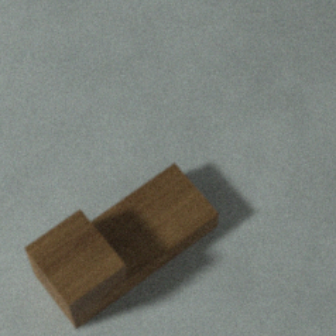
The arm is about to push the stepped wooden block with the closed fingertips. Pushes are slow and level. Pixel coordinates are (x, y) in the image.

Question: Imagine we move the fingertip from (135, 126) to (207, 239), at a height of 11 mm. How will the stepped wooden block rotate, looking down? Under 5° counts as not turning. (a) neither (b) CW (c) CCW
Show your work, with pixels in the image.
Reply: In the image, it goes mostly down.
The center of mass is at (111, 250).
The push's line passes right of the center of mass.
Pushing down, right of the center of mass, turns it clockwise.
Answer: b
